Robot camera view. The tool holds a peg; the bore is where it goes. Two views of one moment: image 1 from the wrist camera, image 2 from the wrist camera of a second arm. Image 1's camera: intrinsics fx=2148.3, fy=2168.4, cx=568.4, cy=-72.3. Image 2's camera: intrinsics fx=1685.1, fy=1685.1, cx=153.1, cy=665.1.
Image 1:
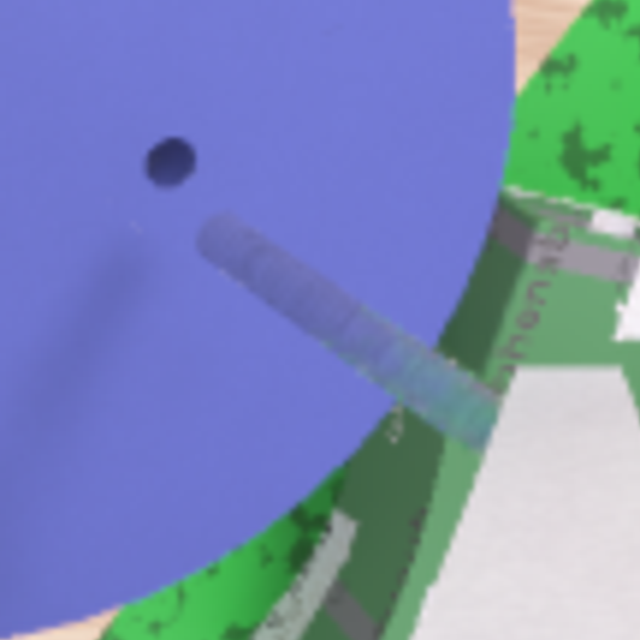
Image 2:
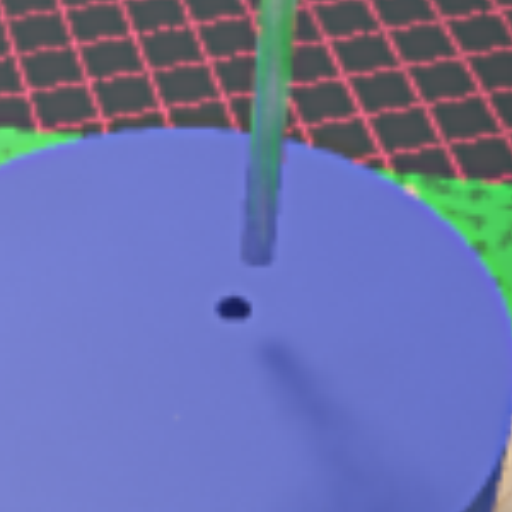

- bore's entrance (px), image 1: (170, 164)
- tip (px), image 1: (219, 236)
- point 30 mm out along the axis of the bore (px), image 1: (315, 300)
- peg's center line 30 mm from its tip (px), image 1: (417, 376)
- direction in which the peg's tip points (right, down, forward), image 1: [-0.60, -0.22, 0.77]
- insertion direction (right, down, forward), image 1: [-0.51, -0.25, 0.82]
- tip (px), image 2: (256, 256)
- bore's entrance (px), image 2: (234, 308)
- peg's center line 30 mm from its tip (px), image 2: (275, 38)
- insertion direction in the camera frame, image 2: [0.02, 0.56, 0.83]
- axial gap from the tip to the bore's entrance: 9.9 mm
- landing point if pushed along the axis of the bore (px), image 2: (254, 314)
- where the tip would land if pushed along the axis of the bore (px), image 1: (176, 194)

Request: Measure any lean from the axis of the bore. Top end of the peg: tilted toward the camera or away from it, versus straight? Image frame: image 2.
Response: Away

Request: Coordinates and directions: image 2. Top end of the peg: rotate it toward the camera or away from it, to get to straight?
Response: Toward

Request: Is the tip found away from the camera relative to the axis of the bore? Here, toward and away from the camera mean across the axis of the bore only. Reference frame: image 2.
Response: no

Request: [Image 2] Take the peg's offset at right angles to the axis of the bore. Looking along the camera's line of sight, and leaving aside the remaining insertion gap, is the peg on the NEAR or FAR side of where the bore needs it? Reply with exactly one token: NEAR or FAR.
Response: NEAR

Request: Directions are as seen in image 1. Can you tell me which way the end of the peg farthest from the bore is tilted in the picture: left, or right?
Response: Right

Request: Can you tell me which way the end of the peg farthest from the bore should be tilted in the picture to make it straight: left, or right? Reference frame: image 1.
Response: Left
